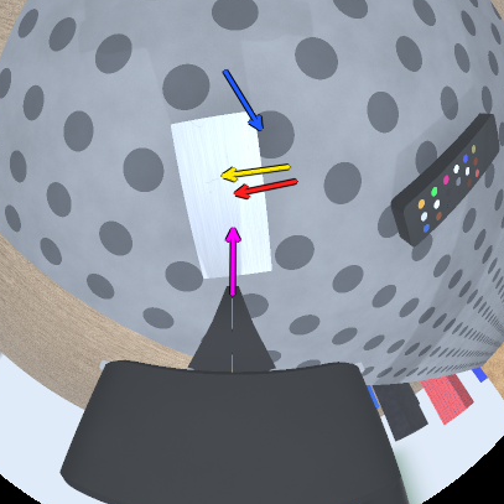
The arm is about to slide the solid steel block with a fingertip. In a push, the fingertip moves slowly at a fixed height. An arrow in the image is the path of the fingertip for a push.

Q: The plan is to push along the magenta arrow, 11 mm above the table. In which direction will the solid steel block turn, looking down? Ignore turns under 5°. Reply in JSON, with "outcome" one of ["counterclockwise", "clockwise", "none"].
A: {"outcome": "none"}
